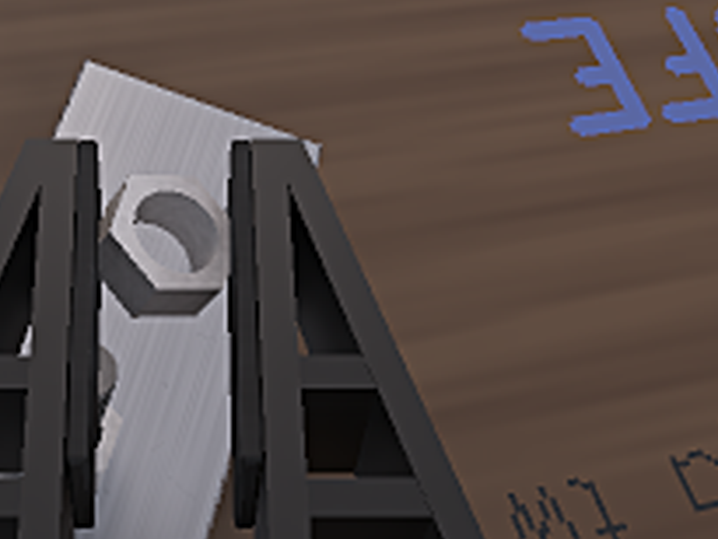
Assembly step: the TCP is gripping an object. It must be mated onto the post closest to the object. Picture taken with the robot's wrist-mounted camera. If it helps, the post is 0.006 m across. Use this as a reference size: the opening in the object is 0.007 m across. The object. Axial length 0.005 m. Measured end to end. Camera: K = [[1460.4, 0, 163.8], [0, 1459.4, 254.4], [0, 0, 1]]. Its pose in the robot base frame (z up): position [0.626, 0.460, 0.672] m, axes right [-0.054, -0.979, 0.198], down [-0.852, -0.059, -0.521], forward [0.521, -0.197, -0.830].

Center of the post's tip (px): (85, 368)
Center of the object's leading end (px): (149, 262)
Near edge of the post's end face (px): (75, 396)
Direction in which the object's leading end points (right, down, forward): [-0.40, 0.46, 0.79]
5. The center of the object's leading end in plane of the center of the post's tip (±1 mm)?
No
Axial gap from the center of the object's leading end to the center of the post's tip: 17.4 mm
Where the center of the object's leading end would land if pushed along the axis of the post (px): (111, 365)
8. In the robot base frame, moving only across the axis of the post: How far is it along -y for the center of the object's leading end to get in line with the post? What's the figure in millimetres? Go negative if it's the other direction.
-2.3
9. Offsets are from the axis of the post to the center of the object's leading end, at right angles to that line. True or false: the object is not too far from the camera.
False
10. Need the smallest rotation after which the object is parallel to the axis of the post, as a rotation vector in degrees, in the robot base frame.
[-12, 2, 0]
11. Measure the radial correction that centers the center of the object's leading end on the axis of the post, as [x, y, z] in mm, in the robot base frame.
[-0.4, 2.3, 0.0]
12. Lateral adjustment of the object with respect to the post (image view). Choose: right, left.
Left
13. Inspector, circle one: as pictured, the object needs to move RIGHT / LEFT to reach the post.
Left
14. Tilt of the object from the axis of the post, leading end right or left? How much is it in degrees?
Left, 12°
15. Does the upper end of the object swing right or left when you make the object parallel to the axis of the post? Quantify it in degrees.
Left, 12°
